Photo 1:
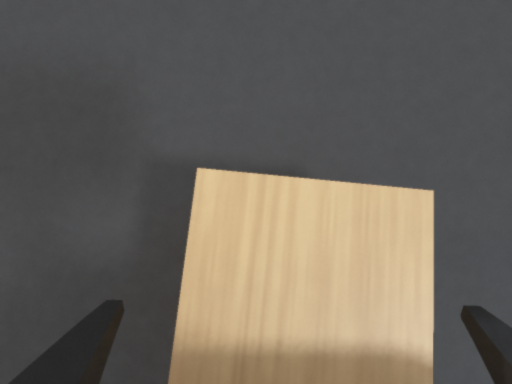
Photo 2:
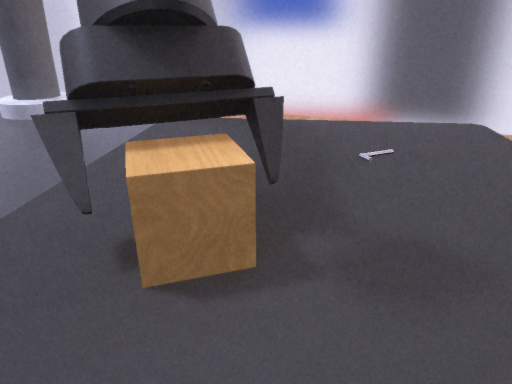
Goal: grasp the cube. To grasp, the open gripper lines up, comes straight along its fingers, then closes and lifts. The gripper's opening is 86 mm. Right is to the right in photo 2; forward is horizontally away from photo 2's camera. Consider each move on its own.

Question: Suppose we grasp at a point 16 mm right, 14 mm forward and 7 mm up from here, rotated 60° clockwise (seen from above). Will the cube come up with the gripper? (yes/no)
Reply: no

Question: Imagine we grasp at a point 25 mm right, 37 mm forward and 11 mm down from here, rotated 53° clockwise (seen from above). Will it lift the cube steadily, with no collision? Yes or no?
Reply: No

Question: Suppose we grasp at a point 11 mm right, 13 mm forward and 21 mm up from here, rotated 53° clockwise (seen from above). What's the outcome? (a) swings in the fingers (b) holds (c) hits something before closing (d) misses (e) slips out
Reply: e

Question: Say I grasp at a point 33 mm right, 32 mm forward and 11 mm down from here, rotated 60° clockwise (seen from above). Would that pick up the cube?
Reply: No

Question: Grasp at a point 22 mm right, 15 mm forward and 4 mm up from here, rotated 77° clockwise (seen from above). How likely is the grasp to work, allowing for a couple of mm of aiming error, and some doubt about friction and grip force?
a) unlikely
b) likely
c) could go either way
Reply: a

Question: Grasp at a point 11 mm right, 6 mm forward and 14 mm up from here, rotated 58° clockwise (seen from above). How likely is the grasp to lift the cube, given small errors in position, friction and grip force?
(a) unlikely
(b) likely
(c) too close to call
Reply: a
